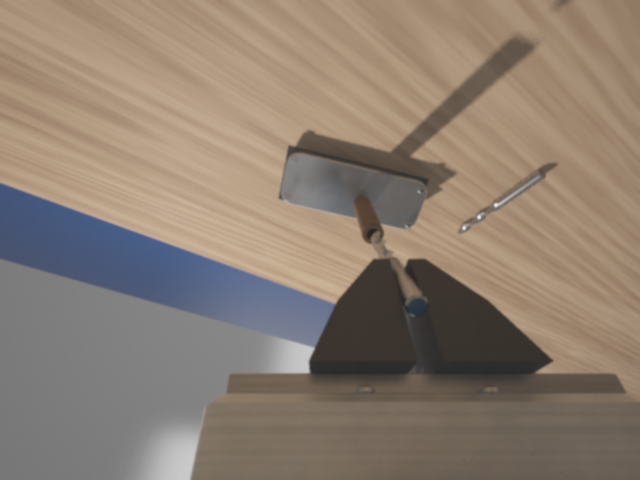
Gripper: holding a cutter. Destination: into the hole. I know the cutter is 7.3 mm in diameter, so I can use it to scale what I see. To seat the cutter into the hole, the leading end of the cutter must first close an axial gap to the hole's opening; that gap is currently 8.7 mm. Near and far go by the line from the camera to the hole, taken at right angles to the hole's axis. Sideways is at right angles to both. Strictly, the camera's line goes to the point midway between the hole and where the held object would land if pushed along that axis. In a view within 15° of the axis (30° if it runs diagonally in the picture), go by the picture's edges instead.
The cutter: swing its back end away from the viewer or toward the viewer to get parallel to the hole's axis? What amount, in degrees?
Away, 9 degrees

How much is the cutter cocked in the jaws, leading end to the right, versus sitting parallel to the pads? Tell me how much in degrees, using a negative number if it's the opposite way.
1

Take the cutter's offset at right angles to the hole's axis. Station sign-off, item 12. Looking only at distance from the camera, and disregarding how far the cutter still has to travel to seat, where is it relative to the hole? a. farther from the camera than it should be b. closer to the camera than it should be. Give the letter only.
b

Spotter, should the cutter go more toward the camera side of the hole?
No
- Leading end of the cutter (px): (375, 236)
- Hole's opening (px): (373, 234)
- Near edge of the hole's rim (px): (371, 228)
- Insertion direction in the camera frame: [0.01, -0.41, 0.91]
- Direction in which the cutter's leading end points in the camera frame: [0.02, -0.26, 0.97]
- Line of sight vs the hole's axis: 25 degrees
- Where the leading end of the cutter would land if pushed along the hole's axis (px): (372, 230)
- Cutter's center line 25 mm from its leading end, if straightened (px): (383, 257)
